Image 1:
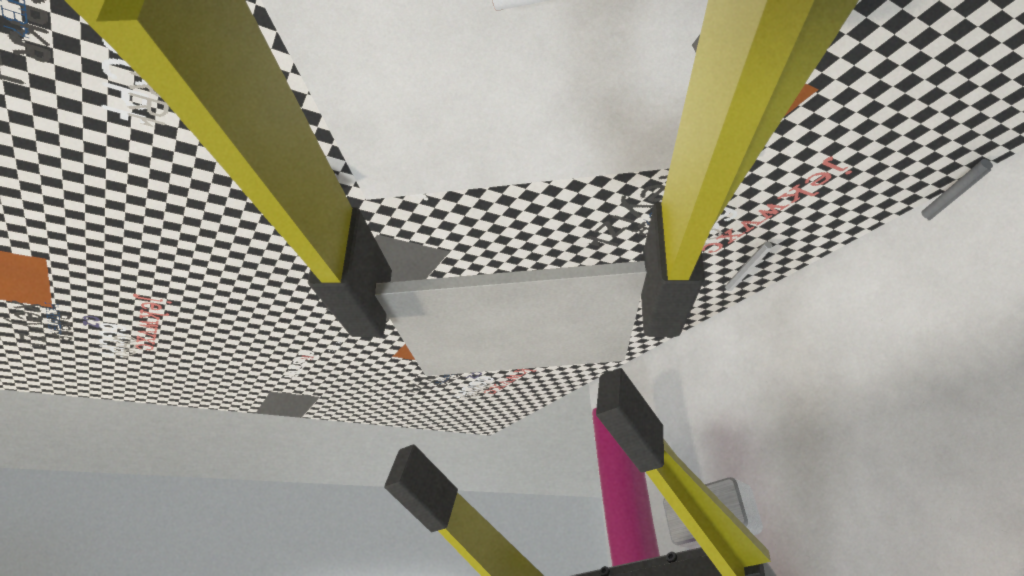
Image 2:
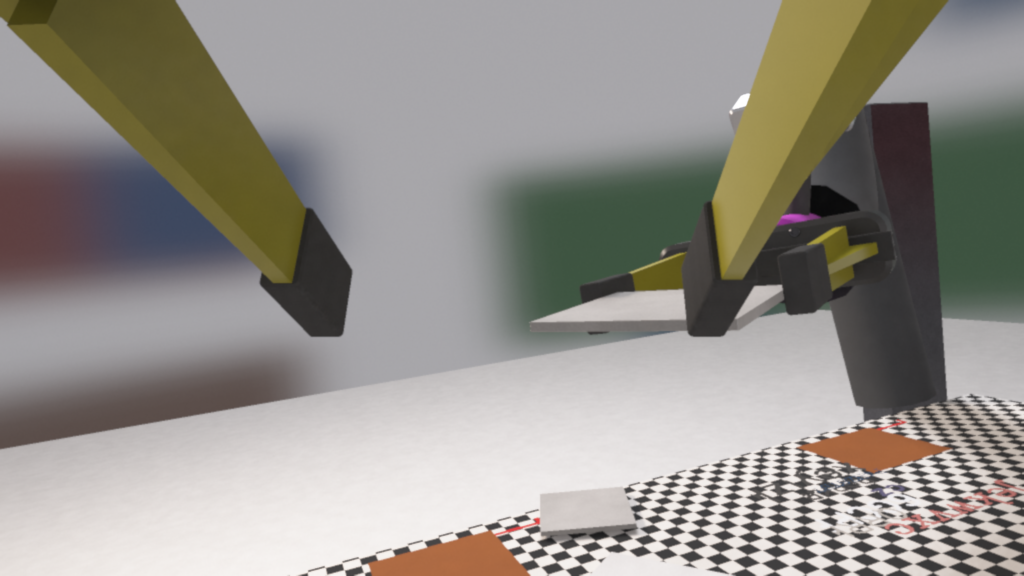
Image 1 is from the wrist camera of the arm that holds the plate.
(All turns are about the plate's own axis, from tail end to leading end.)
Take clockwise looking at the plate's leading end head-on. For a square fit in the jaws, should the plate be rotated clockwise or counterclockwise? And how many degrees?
Counterclockwise, 4.8°

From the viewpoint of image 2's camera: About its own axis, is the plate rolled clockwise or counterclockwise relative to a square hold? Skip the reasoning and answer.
Clockwise
